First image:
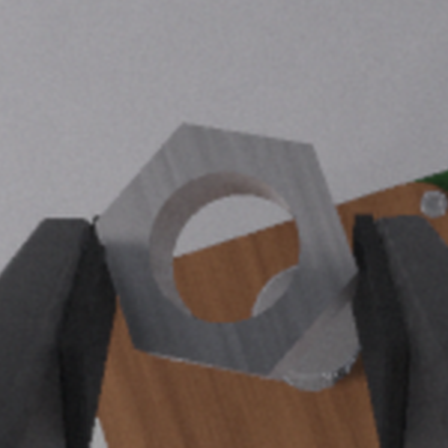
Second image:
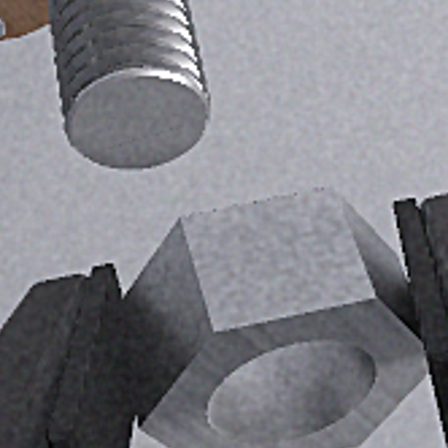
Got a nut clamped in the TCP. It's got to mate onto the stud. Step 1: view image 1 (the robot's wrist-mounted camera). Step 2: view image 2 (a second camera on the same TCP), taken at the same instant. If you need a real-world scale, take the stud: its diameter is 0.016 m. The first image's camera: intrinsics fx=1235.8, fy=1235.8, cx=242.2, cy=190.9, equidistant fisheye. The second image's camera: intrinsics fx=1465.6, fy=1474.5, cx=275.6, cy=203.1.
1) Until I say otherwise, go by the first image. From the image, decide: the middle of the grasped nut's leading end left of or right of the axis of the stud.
Left
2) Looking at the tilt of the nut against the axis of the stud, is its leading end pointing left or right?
Right
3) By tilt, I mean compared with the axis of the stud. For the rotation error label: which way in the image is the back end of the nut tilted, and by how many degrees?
Left, 4°
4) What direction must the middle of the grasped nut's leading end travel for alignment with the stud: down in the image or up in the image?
Down
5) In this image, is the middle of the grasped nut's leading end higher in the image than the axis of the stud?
Yes
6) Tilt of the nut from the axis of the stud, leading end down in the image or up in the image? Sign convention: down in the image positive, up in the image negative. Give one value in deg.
0
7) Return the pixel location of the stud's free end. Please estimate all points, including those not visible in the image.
(309, 320)
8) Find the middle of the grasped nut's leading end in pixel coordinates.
(240, 263)
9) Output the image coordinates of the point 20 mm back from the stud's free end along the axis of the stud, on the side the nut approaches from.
(308, 305)
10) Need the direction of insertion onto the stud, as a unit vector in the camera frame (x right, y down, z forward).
[0.06, 0.19, 0.98]
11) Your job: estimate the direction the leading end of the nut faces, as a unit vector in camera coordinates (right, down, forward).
[0.14, 0.19, 0.97]
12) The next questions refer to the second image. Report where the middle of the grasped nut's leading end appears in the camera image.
(255, 281)
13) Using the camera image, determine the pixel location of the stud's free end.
(139, 124)
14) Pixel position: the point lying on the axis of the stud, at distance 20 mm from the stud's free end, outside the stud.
(166, 276)
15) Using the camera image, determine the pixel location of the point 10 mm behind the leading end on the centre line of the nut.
(282, 363)
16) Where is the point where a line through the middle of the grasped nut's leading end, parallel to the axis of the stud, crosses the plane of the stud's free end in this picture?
(222, 134)
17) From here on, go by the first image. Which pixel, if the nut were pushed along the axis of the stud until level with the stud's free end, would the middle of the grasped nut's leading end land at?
(249, 283)
